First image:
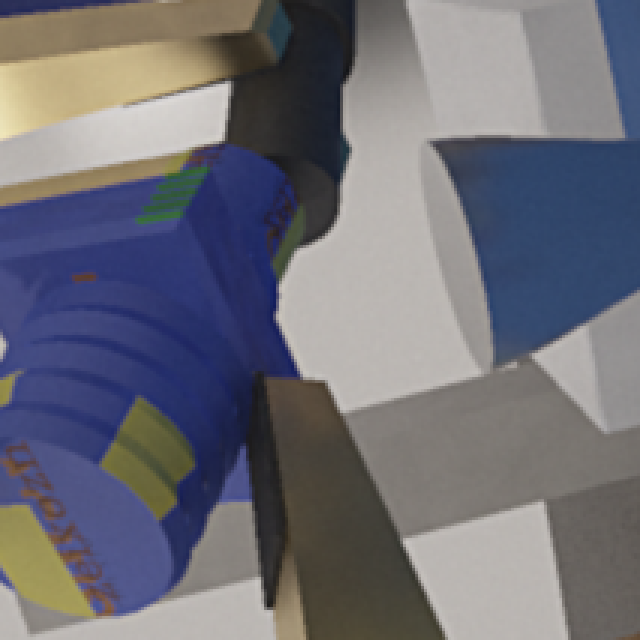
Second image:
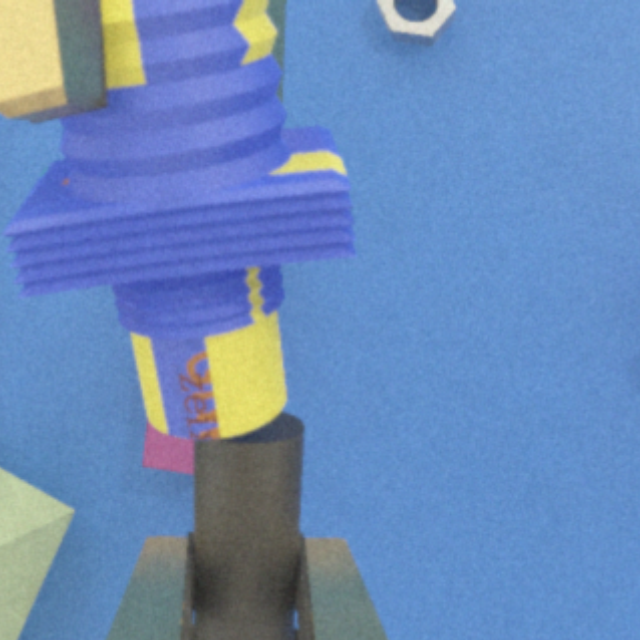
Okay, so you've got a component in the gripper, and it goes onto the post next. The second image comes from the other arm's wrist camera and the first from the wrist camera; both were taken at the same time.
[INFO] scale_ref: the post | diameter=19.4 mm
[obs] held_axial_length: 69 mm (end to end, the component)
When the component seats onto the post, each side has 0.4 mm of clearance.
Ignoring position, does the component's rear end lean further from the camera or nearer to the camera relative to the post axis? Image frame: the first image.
Nearer

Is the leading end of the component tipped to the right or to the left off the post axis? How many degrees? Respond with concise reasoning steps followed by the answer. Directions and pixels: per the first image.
Leading end at (230, 208)
50 mm back along its center line: (109, 425)
If it were straight, that would be at (201, 452)
The difference has a component of 94.0 px to the left
At about 7.88 px/mm, that's 94.0 / 7.88 = 11.9 mm
Its rear end leans asin(11.9 / 50) = 14° that way, so its leading end points to the right
Answer: 14 degrees right

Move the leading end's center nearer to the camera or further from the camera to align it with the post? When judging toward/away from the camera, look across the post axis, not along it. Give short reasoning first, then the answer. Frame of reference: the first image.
The first image: leading end at (230, 208), post at (278, 204)
The second image: leading end at (216, 403), post at (249, 424)
Let g be the gap along the axis, d the offset away from the first image's camera, and s the offset to the right in the first image
s ≈ -7.1 mm
In the first image it looks 1.2 mm out along the axis: 0.62 g + 0.79 d + 0.02 s = 1.2
In the second image it looks 3.4 mm out along the axis: 0.94 g - 0.15 d + 0.3 s = 3.4
Solving: g = 5.5 mm, d = -2.6 mm
Answer: Further
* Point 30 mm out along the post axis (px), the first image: (267, 335)
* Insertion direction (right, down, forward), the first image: [0.13, -0.73, 0.67]
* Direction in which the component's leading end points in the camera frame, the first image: [0.36, -0.67, 0.65]
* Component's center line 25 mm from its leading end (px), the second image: (194, 265)
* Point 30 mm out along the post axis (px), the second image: (252, 253)
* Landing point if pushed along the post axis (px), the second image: (216, 433)
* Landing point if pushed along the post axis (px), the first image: (233, 186)

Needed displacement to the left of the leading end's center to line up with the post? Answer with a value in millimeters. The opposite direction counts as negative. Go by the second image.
-5.6

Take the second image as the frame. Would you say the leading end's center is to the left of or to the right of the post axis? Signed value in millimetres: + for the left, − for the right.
+5.6

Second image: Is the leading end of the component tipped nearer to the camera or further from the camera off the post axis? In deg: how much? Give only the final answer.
11 degrees further

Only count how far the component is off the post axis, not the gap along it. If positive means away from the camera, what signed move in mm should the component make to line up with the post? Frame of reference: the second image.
+5.1 mm

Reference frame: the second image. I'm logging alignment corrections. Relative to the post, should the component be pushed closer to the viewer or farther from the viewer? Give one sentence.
It should be pushed farther from the viewer.
